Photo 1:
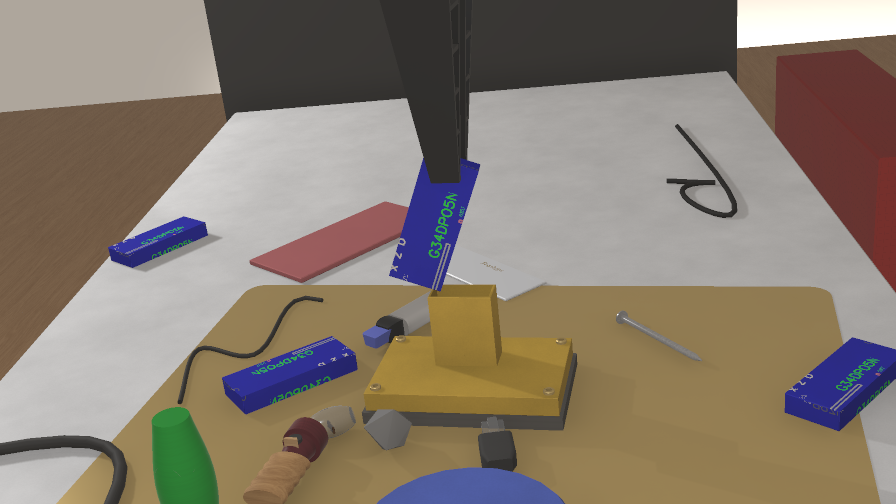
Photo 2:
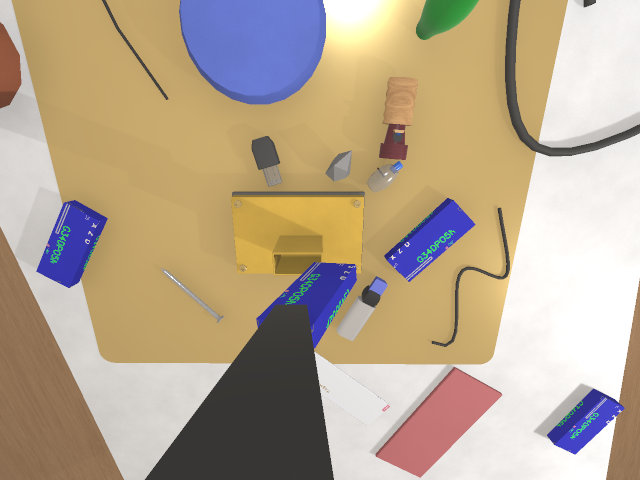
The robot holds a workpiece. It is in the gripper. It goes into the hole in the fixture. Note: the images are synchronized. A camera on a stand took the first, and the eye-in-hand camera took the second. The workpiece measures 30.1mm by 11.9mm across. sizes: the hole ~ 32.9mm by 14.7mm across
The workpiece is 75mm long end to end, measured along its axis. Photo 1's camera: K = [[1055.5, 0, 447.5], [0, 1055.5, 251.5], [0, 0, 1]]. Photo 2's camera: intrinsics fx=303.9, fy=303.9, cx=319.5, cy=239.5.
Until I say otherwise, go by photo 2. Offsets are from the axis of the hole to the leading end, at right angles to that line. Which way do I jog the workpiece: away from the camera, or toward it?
toward

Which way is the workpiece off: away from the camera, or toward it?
away

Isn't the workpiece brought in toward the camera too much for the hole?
No

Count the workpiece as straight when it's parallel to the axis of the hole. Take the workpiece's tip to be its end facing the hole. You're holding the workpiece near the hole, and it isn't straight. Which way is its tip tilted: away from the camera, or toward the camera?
toward

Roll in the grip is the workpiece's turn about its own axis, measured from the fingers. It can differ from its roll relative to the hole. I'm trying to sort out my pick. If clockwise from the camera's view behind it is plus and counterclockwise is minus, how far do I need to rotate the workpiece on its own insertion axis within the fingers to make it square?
5.7°

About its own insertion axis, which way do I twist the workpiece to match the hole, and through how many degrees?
Clockwise, through 6.2 degrees.

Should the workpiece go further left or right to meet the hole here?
left

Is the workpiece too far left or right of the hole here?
right

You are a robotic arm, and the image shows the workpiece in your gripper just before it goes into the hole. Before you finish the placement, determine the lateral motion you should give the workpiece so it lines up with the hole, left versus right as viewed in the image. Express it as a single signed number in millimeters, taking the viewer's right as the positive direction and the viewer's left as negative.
-26.5 mm

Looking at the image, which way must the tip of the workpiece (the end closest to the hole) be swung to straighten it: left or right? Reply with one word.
left

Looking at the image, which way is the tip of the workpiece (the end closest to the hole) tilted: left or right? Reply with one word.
right
